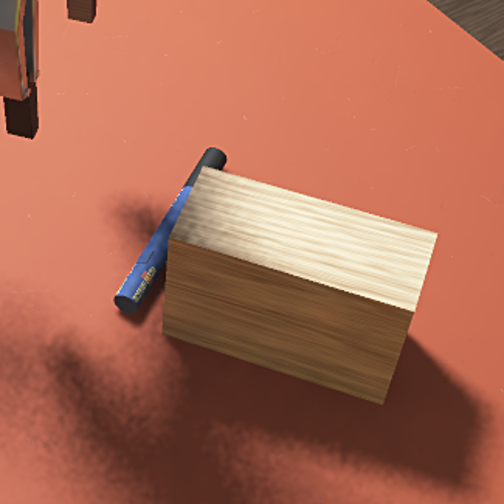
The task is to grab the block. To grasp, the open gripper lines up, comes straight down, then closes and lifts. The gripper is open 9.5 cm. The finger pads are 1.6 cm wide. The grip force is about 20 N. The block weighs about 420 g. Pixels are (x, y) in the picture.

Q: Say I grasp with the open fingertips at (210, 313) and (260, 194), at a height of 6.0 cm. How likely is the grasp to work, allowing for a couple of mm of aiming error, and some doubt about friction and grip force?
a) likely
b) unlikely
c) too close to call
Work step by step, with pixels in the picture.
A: Way in: clear.
The fingers overlap it by 2.9 cm from their tips.
Width at the pads: 5.7 cm
Once gripped, the pads press on it head-on.
Weight: about 420 g
Center of mass: (293, 285), 3.5 cm horizontally from the middle of where it's gripped
The pads can hold that.
Answer: a
